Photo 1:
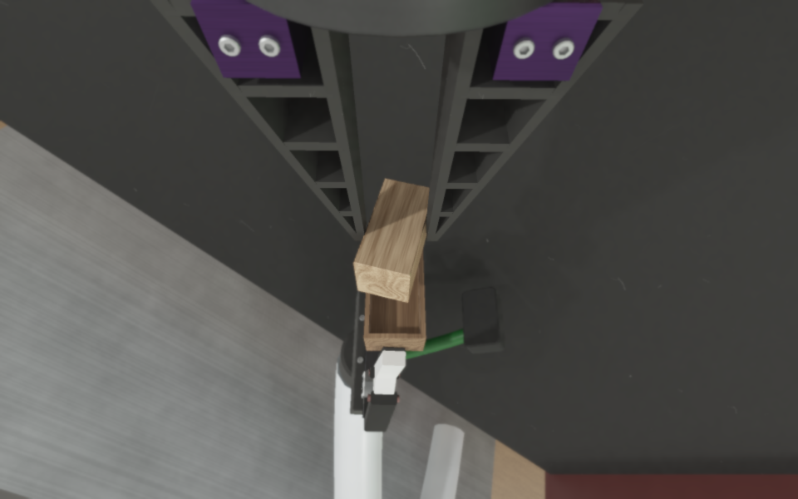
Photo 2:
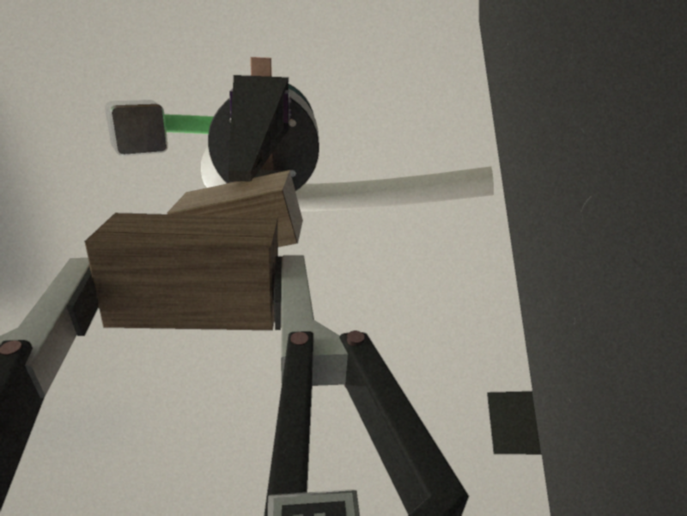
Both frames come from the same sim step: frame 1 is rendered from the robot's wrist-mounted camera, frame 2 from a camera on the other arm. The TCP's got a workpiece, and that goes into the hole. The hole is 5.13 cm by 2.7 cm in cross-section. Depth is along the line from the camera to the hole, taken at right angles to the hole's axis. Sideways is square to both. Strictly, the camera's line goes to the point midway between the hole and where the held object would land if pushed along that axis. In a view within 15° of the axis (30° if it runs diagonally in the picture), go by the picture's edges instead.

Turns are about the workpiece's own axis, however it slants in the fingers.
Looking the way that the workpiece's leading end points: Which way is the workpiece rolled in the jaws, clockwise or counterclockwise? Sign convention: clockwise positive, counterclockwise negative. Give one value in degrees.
+15
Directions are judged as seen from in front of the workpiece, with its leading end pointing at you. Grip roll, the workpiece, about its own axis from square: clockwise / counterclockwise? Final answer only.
counterclockwise
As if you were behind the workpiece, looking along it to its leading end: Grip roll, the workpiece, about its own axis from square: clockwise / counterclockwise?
clockwise
